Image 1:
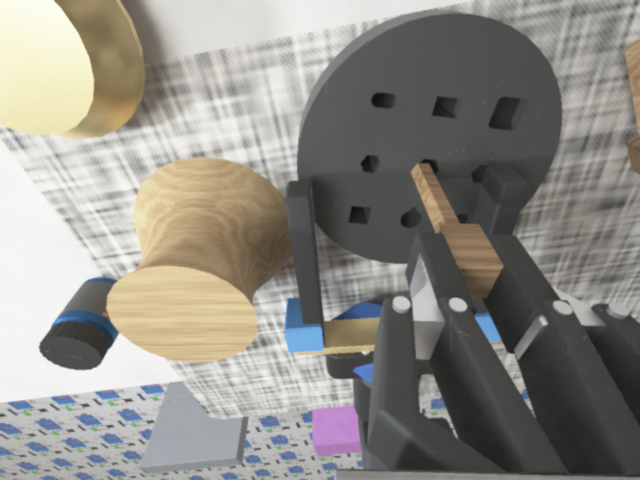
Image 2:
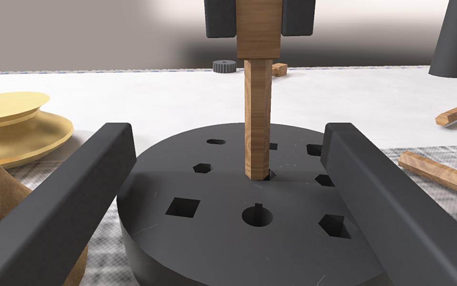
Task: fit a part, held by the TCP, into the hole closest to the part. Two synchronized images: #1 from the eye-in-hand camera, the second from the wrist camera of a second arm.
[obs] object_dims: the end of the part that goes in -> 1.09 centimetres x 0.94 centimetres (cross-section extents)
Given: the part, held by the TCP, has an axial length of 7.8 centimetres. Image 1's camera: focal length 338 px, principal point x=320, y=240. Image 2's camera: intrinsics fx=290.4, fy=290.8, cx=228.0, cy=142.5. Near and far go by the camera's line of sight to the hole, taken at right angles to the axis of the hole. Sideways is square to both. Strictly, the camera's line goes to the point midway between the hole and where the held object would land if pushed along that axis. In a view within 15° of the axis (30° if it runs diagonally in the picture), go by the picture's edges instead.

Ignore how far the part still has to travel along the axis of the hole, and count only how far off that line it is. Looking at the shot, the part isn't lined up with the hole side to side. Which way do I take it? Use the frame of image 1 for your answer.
Right
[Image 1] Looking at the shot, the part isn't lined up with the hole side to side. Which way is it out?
Left
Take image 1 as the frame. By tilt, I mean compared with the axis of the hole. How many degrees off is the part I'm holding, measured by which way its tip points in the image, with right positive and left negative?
3.0°
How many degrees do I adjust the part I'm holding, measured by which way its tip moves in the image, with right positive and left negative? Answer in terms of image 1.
-3.0°
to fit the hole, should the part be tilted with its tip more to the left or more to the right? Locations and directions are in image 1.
left
